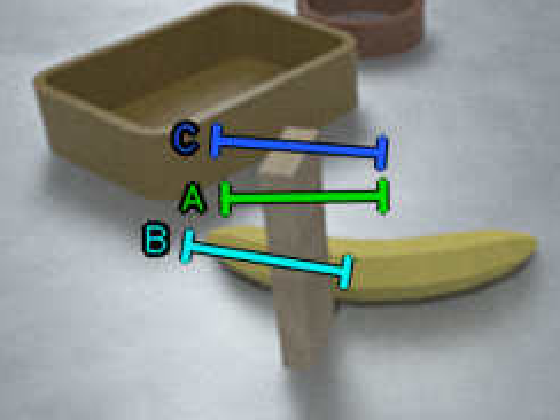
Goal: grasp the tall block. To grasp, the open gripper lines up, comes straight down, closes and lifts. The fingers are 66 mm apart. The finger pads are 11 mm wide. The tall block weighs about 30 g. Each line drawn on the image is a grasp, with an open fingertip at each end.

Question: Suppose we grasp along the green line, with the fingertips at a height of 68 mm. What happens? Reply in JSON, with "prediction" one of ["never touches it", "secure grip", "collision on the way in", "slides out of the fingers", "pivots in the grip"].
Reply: {"prediction": "secure grip"}
